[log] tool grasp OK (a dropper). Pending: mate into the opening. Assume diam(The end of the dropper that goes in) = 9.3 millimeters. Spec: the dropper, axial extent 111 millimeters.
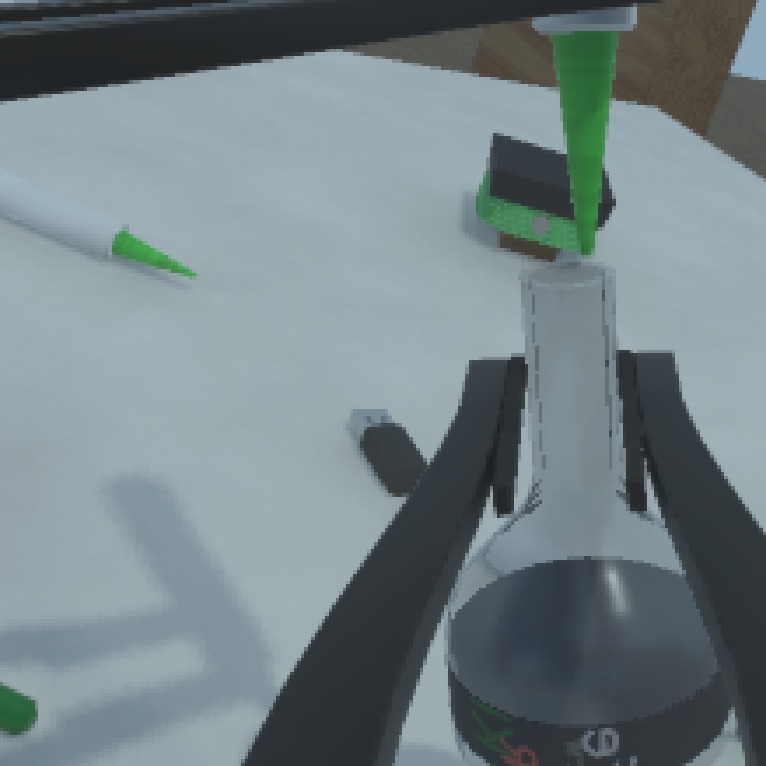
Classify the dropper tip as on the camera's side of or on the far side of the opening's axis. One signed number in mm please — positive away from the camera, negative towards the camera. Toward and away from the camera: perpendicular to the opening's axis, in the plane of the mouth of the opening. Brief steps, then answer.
Tip at [586, 256], opening at [566, 273]
Gap along the axis ≈ 5.9 mm
Pushed straight in, it lands at [588, 296]
Its miss has a component of 23.5 px towards the camera
Scale that way ≈ 2.08 px/mm
Offset = 23.5 / 2.08 = 11.3 mm
So: -11.3
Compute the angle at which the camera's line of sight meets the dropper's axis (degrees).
79°
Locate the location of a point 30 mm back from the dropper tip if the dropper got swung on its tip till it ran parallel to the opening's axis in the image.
[575, 44]
